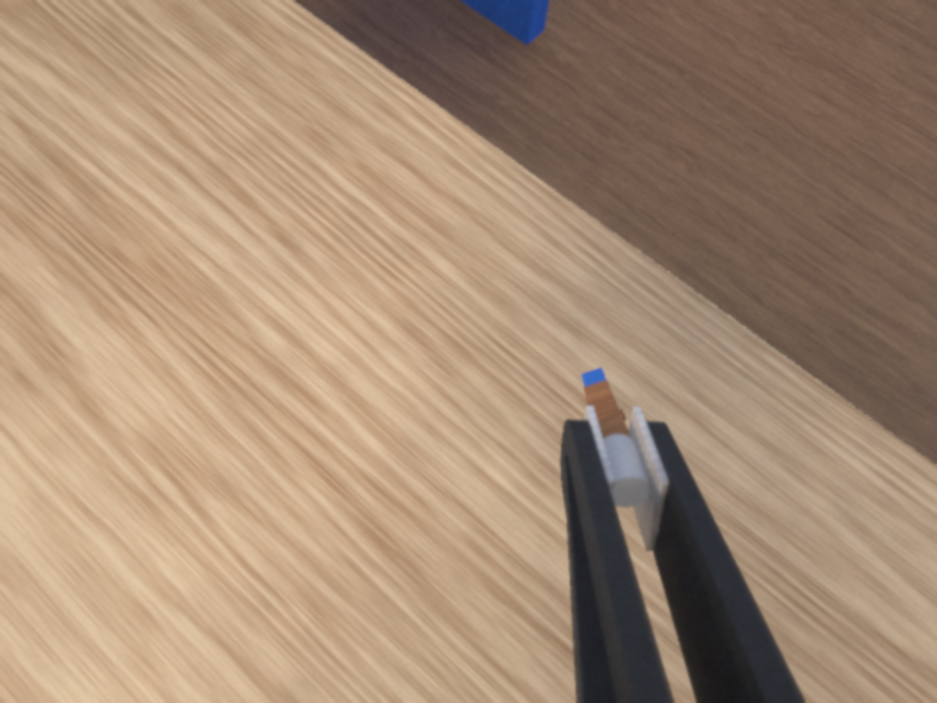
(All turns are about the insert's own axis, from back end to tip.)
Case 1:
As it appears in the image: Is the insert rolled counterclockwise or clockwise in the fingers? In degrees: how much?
24° counterclockwise

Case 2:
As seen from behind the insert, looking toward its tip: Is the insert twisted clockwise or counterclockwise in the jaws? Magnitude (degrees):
24° counterclockwise
